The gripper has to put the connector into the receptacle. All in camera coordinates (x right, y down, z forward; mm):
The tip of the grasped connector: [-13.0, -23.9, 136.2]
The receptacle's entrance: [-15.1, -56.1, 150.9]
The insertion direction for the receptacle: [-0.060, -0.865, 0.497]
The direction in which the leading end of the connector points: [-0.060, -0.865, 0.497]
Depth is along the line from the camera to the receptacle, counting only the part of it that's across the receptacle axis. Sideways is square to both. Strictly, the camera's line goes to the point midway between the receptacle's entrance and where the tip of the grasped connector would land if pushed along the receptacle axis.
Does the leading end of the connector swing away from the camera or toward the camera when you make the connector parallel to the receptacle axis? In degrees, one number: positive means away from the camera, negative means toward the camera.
0
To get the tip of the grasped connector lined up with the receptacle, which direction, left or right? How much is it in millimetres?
0 mm
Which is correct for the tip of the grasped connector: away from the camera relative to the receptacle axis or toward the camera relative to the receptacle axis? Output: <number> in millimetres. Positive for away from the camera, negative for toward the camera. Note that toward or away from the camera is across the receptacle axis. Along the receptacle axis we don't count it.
3
